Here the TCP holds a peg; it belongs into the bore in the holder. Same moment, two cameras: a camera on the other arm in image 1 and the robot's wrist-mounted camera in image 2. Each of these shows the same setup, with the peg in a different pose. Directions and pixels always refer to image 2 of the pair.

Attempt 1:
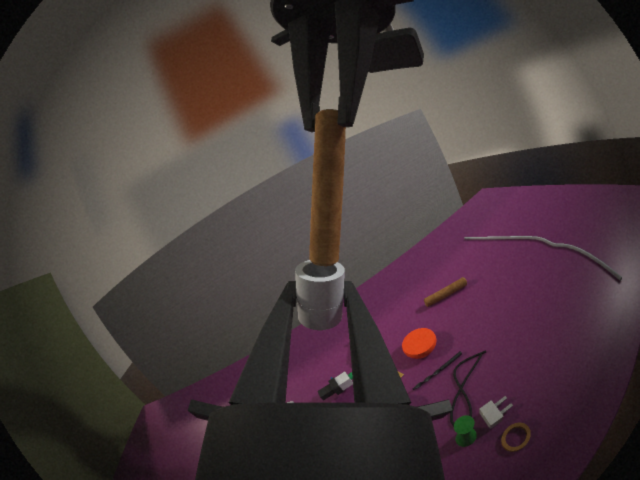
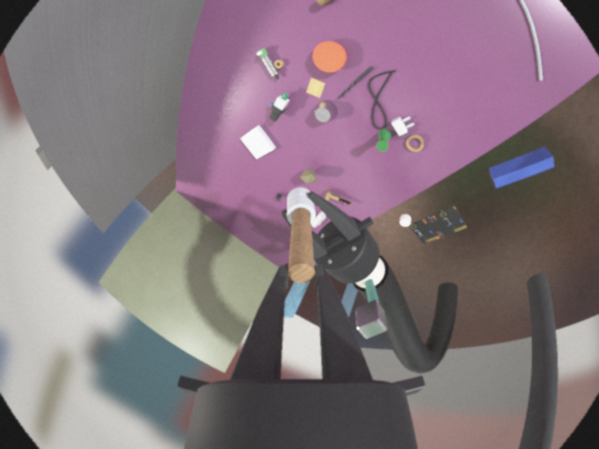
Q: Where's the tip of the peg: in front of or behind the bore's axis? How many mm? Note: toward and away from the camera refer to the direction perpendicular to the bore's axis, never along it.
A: in front, 3.7 mm
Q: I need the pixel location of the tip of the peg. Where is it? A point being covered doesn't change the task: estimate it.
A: (301, 214)
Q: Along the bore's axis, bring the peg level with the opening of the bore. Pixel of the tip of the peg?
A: (301, 212)
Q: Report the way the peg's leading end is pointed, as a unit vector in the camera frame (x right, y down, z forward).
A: [0.01, -0.49, 0.87]

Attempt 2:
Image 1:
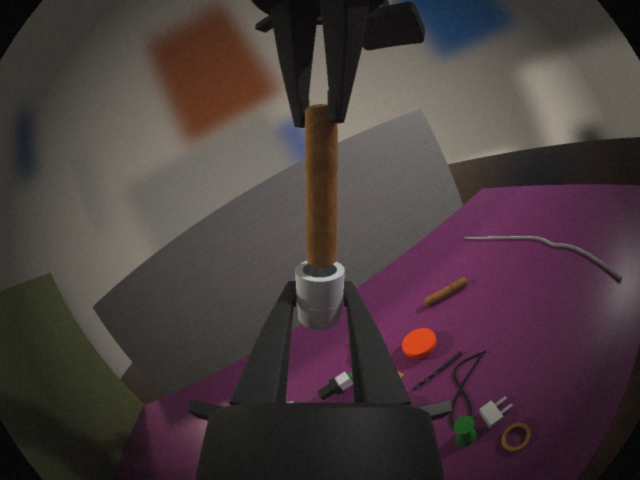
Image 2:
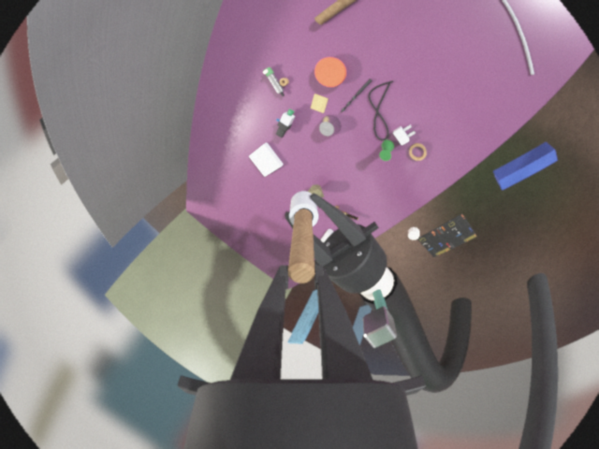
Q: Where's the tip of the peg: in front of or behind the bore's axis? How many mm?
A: in front, 2.1 mm
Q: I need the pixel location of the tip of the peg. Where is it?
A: (303, 216)
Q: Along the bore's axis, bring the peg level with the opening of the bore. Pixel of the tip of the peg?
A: (303, 214)
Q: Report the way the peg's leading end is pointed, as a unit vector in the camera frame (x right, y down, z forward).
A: [0.03, -0.47, 0.88]

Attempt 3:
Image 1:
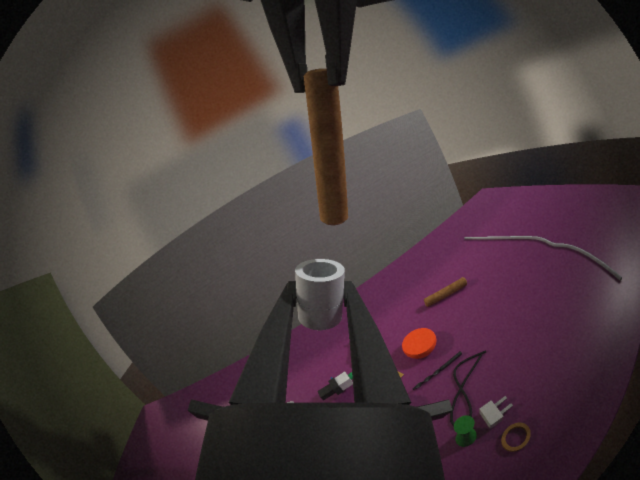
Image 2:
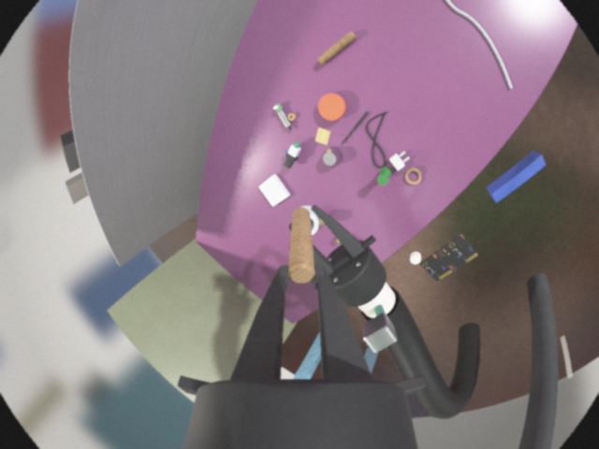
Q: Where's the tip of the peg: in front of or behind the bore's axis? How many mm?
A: in front, 17.3 mm
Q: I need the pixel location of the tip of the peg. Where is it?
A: (301, 214)
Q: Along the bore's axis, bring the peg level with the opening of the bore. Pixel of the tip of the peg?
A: (302, 208)
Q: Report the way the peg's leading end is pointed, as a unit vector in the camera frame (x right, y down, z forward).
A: [0.01, -0.49, 0.87]

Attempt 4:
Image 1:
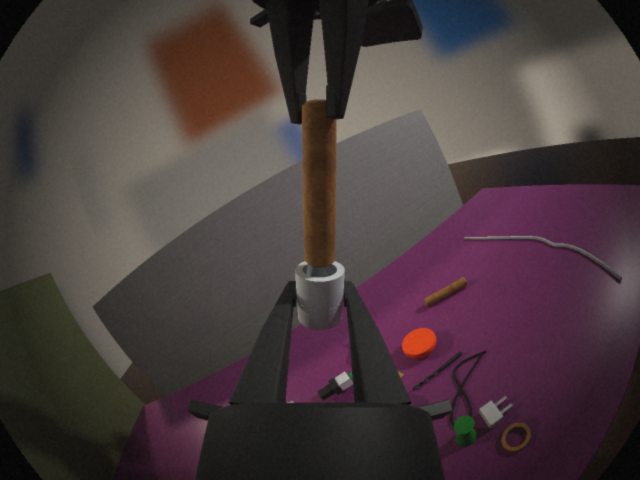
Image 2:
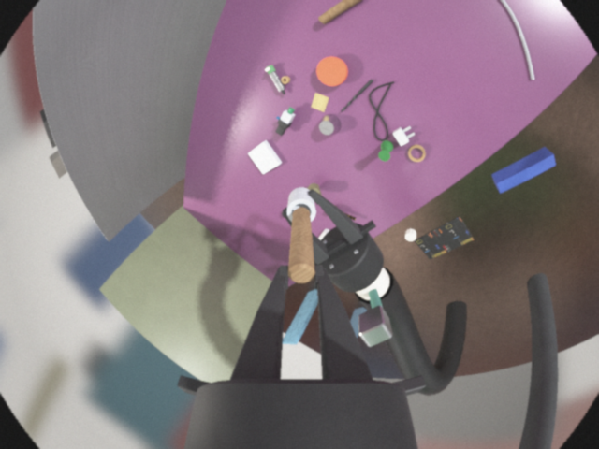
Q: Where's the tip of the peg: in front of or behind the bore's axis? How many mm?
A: 0.0 mm
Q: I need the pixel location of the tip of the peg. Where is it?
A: (301, 214)
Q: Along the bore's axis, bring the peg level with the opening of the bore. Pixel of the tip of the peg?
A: (301, 212)
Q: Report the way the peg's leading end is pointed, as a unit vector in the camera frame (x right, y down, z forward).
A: [0.01, -0.49, 0.87]

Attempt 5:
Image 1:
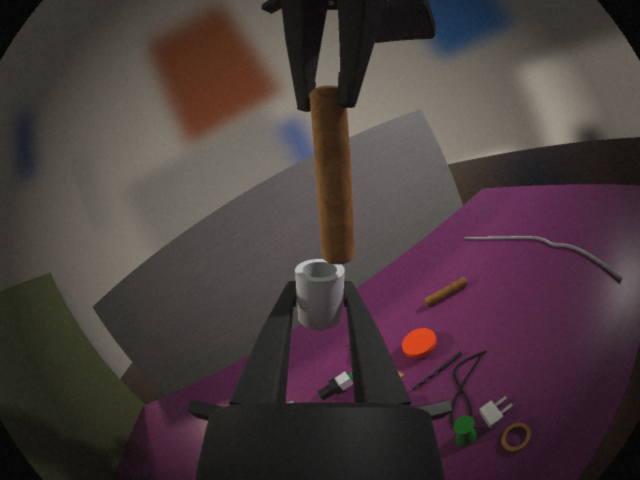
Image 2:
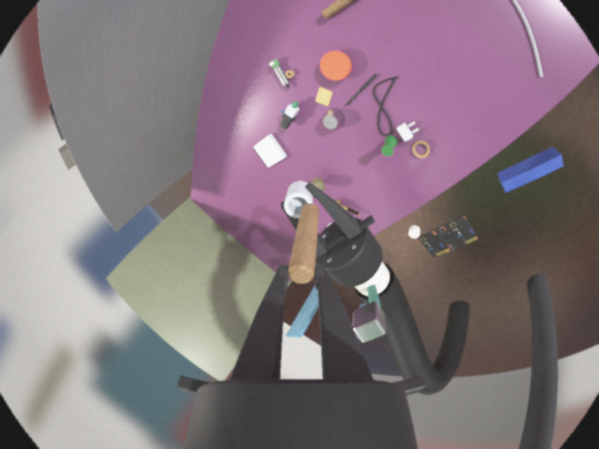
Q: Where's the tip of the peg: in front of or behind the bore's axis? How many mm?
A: in front, 1.2 mm
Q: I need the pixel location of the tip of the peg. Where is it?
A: (310, 210)
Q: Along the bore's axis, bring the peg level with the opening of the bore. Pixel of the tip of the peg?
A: (310, 205)
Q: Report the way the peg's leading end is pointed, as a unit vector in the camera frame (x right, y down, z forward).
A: [0.11, -0.54, 0.83]
